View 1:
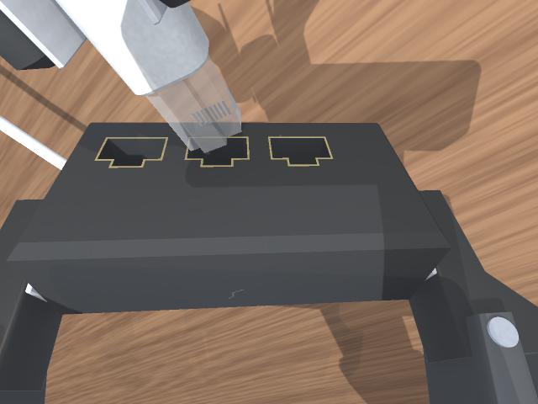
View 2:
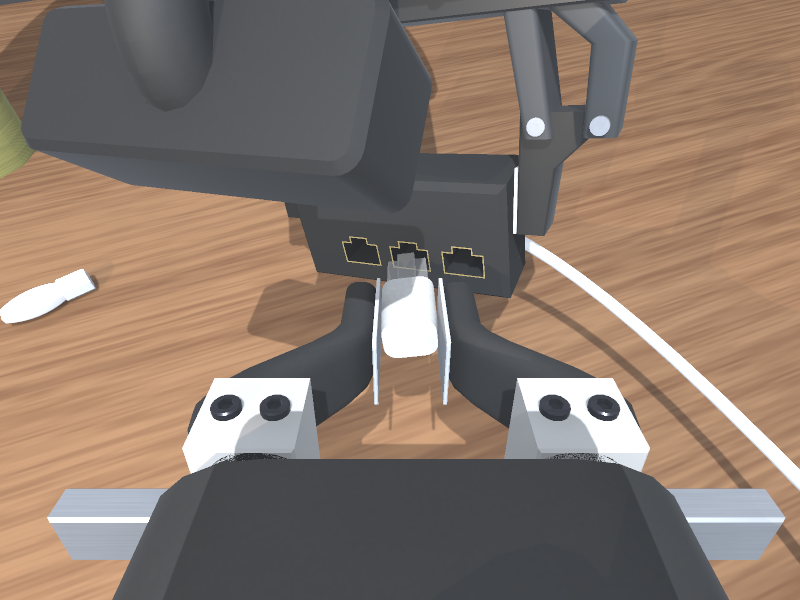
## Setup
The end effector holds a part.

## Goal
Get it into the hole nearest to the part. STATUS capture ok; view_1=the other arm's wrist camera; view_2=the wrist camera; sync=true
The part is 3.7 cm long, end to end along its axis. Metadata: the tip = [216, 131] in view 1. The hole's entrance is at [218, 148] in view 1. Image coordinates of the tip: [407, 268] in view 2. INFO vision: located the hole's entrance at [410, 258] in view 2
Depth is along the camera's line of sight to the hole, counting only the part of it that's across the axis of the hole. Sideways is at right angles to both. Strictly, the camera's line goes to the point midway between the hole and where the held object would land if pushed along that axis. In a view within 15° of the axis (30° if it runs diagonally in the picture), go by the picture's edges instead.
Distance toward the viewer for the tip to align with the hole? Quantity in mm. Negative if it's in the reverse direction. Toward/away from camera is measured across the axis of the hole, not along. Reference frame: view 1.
1.8
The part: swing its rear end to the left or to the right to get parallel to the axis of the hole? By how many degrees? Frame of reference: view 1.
Right, 25.5°
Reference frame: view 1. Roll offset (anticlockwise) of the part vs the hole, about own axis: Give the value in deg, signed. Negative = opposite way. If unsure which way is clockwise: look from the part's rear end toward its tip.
-0.7
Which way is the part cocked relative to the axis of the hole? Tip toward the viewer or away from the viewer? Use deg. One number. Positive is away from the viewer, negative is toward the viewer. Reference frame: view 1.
3.3
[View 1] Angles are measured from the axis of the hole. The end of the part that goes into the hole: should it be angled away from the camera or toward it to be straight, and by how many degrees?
Toward the camera, 3.3°
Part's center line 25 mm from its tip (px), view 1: [132, 9]
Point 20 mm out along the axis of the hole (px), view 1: [209, 47]
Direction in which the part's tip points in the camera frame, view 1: [0.38, 0.55, 0.74]
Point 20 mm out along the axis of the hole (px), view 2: [382, 297]
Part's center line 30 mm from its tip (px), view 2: [409, 324]
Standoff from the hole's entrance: 2.8 mm
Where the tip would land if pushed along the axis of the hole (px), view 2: [411, 263]
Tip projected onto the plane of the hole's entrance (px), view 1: [217, 143]
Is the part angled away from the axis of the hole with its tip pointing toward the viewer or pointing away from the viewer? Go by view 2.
Away
